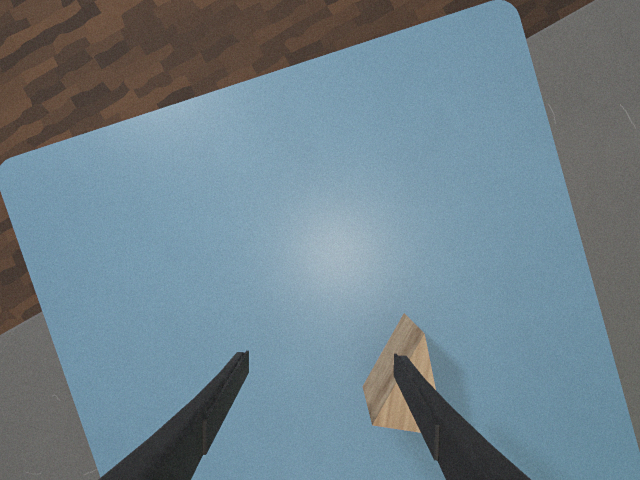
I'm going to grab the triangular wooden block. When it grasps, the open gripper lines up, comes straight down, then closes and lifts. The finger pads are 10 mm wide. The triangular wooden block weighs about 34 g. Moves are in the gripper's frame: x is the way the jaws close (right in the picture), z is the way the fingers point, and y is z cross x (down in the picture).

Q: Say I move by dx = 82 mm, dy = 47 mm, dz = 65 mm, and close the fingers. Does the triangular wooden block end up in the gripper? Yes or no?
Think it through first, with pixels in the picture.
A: Open fingertips: (394, 383) and (485, 385)
Their height above the table: 20 mm
Way in: a finger hits the triangular wooden block at (401, 409).
Answer: No

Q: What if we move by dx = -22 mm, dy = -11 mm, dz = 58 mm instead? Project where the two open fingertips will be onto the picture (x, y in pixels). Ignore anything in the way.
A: (240, 300) and (336, 302)
